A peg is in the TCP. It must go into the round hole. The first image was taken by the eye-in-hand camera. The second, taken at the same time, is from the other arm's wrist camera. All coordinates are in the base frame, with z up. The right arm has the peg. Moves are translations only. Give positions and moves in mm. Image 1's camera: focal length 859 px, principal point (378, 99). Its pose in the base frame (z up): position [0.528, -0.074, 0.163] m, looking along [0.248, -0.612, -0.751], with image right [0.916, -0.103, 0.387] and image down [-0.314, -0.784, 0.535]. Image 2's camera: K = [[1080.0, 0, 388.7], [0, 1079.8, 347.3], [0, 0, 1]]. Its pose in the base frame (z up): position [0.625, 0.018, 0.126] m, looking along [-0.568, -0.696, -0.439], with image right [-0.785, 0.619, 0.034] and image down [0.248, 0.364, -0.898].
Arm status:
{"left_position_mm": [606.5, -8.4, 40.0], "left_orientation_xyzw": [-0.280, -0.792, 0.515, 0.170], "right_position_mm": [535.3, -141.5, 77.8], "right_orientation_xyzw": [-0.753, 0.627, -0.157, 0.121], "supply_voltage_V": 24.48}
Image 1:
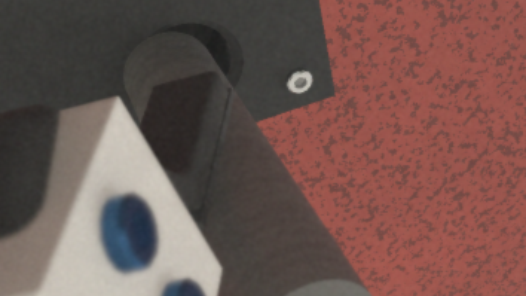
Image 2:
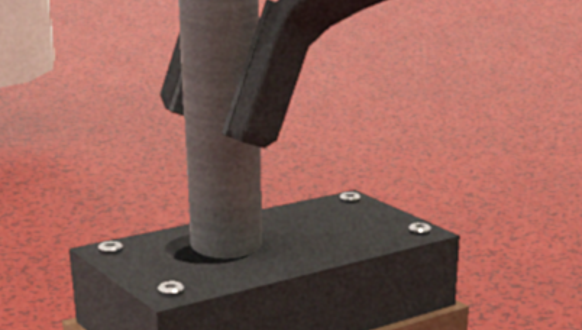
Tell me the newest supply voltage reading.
24.48 V

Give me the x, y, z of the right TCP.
[535.3, -141.5, 77.8]

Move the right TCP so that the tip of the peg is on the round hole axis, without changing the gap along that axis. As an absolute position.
[538.3, -142.2, 77.8]
